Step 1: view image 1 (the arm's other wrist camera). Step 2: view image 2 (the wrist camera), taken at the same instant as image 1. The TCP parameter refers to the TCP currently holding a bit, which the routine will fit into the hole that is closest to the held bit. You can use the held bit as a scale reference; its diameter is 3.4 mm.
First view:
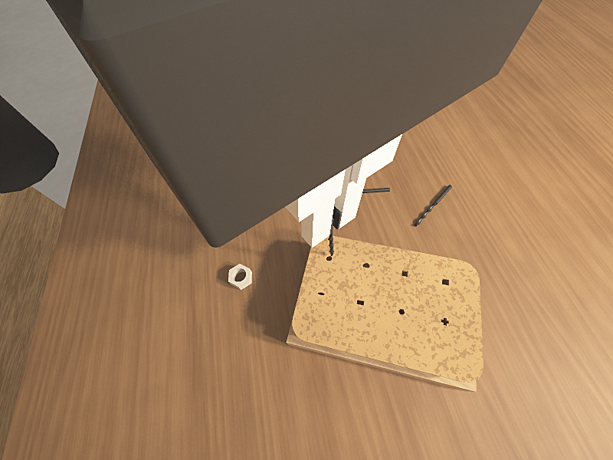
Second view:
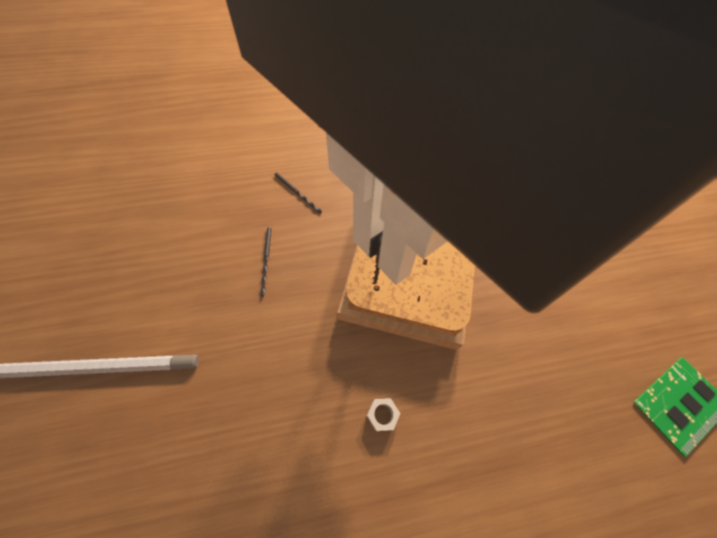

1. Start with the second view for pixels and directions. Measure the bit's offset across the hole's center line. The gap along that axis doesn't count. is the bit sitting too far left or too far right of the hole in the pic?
too far left
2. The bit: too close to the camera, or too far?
Too far
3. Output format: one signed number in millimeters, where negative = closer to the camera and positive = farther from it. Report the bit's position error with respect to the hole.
1
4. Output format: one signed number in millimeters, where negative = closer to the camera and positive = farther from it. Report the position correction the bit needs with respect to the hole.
-1
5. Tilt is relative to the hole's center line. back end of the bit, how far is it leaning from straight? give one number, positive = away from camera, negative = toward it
-4°
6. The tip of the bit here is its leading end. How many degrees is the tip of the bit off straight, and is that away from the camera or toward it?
4°, away from the camera
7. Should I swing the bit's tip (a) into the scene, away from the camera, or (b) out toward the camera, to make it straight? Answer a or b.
b
